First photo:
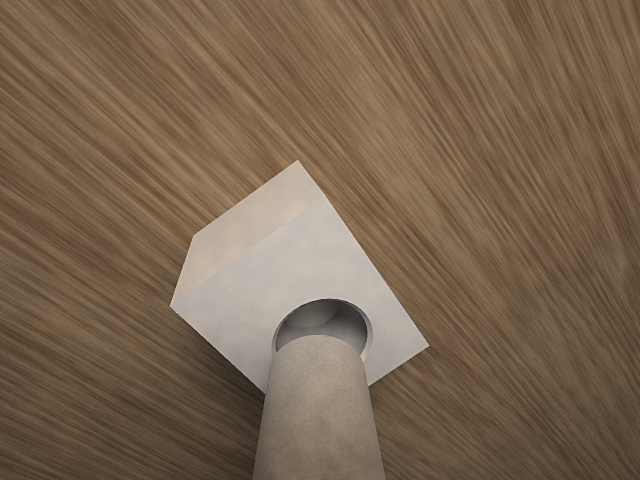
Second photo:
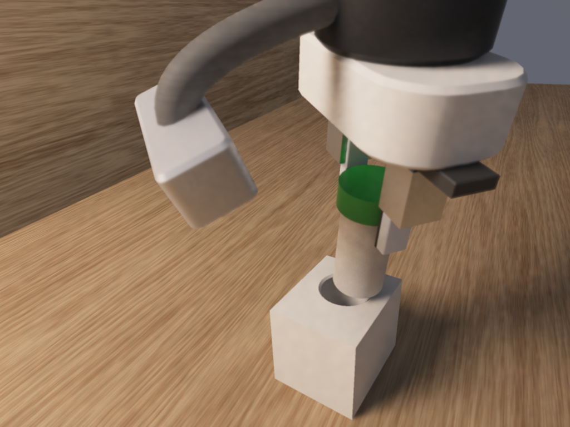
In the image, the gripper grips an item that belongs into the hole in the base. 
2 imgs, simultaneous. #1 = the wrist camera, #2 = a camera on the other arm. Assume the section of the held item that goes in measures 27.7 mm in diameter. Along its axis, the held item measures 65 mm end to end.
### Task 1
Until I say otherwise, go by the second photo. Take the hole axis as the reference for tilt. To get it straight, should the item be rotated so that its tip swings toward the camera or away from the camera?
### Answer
Toward the camera
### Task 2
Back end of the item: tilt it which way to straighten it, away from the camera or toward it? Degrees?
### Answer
Away from the camera, 8.7°
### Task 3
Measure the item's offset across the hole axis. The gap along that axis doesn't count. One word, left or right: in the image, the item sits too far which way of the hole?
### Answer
right
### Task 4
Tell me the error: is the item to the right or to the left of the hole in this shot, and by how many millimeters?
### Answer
To the right, 6 millimeters
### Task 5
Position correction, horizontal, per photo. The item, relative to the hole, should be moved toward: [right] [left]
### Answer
Left
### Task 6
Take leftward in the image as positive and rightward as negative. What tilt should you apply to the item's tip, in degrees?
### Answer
-4.6°
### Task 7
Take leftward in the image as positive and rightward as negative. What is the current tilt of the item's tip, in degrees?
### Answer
4.6°
